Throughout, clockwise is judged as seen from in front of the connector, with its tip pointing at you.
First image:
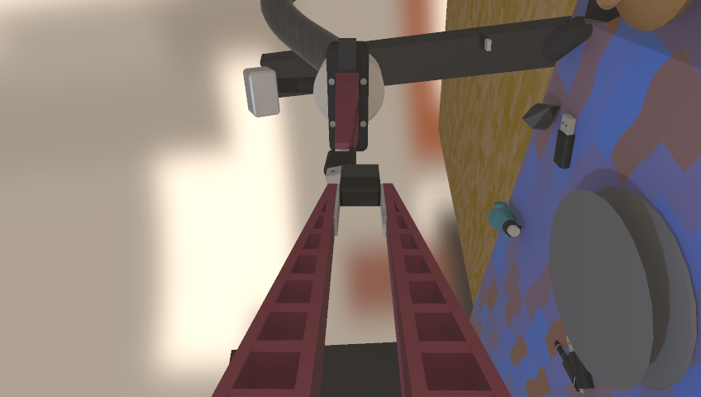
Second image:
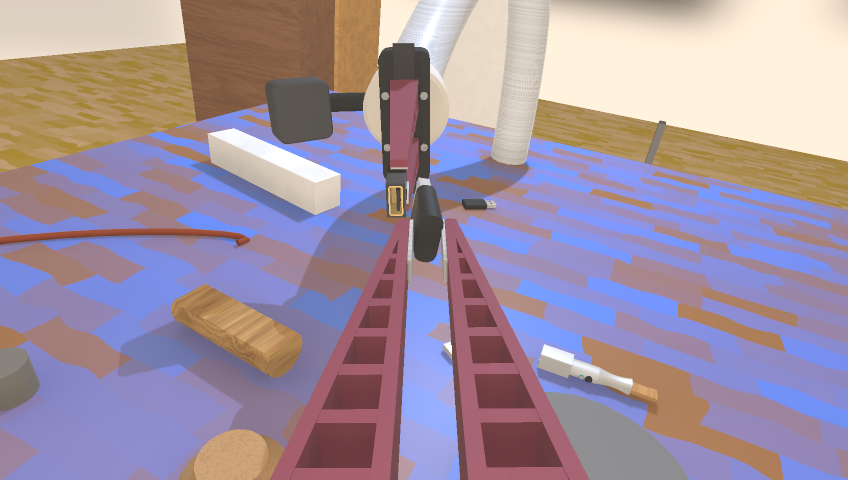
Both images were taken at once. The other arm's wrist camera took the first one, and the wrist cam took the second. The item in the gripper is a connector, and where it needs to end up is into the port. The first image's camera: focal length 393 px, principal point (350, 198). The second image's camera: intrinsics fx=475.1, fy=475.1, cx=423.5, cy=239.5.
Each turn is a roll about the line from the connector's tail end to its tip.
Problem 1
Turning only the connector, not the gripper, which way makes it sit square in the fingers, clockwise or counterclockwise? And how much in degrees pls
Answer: clockwise, 12 deg
